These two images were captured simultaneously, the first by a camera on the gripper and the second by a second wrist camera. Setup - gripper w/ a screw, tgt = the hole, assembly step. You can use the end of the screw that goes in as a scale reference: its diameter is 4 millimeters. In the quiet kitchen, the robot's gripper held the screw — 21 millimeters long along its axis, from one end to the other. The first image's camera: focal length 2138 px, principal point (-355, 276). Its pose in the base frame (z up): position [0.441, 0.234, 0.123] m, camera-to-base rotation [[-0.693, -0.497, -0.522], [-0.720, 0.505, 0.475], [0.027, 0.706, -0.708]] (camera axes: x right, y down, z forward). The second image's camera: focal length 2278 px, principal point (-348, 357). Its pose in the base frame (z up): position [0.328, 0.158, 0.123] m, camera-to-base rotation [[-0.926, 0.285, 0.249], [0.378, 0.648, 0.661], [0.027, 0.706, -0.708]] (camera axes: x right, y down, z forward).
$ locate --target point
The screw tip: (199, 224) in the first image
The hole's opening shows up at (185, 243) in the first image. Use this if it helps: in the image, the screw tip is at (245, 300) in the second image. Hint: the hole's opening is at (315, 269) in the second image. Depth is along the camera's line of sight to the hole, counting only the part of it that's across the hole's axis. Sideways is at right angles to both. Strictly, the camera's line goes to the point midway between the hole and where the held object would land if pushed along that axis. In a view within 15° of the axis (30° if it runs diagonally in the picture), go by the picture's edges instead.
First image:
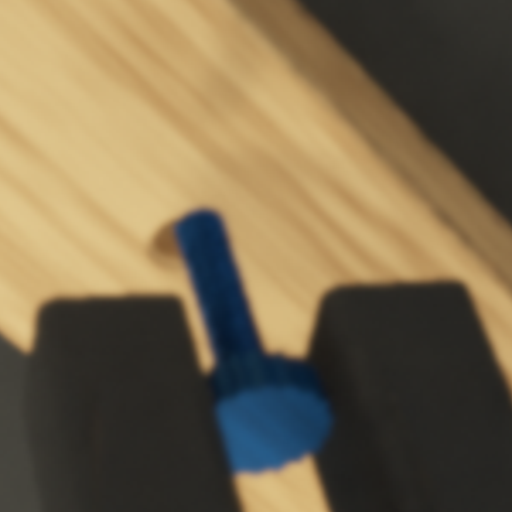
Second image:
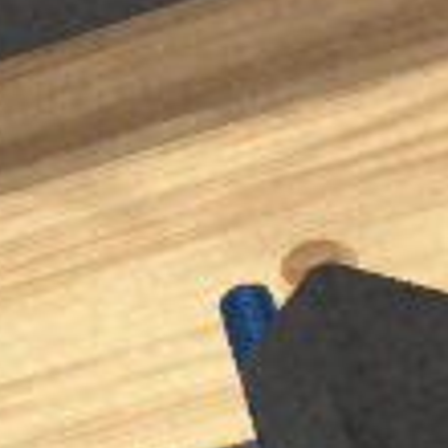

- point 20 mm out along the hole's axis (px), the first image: (241, 432)
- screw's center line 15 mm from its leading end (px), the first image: (243, 369)
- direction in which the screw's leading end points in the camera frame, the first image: [-0.03, -0.71, 0.71]
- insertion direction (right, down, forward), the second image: [-0.03, -0.71, 0.71]
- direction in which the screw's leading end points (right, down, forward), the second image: [-0.03, -0.71, 0.71]
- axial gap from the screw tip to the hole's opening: 5 mm
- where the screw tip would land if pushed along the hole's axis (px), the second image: (232, 257)
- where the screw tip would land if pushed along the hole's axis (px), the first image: (186, 183)
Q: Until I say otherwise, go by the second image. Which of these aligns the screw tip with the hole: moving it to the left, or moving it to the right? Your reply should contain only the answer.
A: right
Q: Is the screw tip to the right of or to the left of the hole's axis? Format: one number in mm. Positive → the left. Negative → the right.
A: 5
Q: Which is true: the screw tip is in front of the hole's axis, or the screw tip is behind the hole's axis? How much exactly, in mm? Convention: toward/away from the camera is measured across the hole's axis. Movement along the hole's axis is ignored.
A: 4 mm in front
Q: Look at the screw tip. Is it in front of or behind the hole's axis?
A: in front
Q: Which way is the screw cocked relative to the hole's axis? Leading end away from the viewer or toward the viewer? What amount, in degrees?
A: 0°
